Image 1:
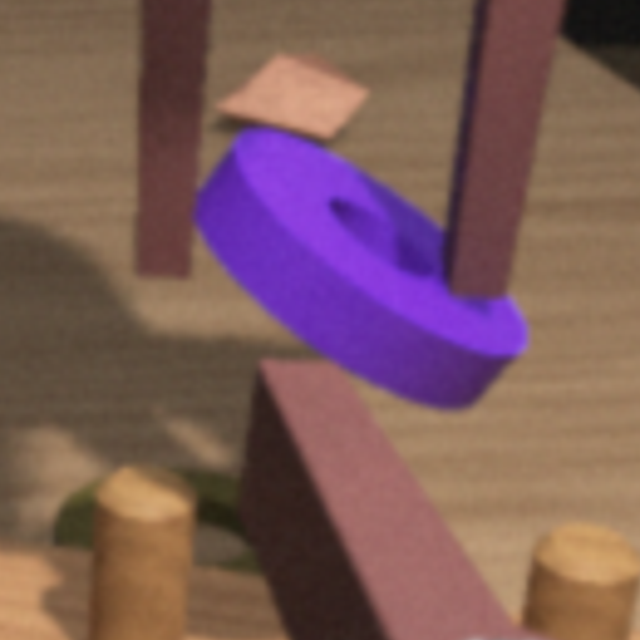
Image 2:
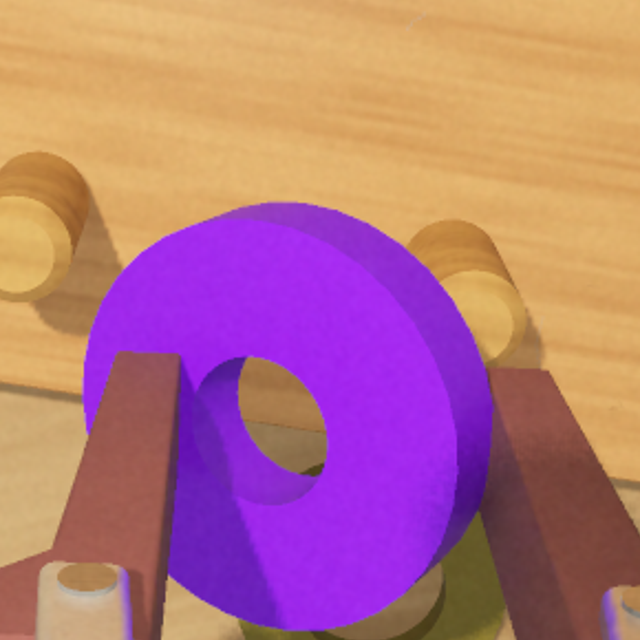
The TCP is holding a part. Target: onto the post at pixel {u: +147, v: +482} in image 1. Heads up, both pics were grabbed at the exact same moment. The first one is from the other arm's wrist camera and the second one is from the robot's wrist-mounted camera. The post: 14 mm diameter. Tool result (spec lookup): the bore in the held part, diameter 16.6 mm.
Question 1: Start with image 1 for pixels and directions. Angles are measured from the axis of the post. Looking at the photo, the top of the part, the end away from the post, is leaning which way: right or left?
right
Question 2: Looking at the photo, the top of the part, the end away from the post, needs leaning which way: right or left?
left
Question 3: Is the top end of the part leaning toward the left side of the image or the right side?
Right side
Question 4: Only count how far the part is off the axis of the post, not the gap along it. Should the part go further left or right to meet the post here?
left
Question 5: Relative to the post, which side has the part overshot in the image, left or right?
Right
